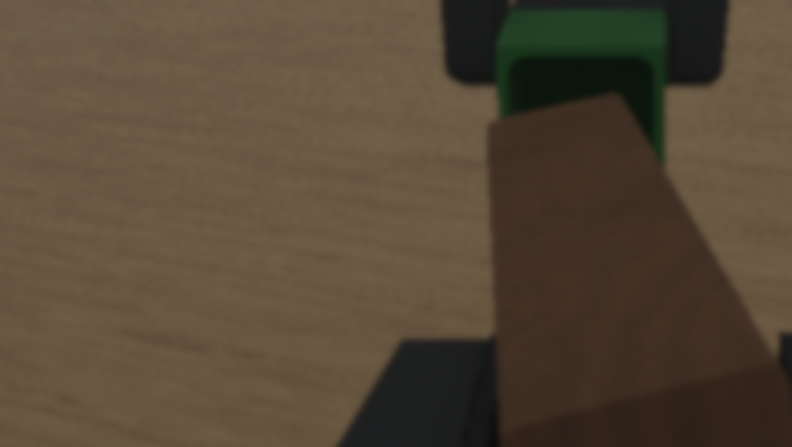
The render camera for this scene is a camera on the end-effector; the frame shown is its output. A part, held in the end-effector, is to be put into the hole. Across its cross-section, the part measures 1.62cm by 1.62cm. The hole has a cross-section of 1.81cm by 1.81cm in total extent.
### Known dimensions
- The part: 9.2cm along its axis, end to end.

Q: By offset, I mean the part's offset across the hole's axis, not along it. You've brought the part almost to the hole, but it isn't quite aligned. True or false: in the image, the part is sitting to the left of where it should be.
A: True
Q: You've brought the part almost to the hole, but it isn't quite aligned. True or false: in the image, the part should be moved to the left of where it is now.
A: False
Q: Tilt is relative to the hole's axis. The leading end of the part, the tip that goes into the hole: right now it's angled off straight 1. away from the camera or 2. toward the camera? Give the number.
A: 1
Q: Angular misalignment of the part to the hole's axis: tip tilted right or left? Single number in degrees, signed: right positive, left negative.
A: -5.5
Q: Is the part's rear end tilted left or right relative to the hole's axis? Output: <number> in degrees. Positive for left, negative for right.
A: -5.5
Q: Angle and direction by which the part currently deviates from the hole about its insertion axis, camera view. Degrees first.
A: 11.2° counterclockwise
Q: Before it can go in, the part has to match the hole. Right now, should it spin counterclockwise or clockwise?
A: clockwise
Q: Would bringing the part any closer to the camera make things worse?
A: No
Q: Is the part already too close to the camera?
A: No
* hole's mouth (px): (581, 127)
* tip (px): (567, 174)
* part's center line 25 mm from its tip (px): (582, 229)
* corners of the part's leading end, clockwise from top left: (483, 122), (621, 91), (649, 225), (512, 257)
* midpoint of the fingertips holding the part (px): (644, 391)
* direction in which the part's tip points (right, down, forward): [-0.15, -0.08, 0.99]
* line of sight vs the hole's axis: 17.5°
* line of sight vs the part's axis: 12.9°
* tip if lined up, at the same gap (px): (576, 161)
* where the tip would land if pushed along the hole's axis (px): (572, 139)
